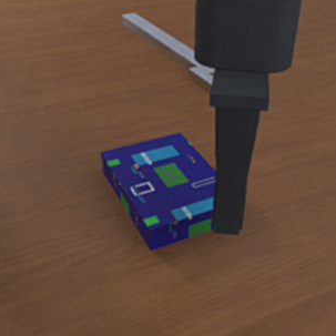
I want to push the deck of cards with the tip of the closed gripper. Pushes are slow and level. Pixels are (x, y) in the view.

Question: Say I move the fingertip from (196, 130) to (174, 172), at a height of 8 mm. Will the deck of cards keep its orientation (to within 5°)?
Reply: No.
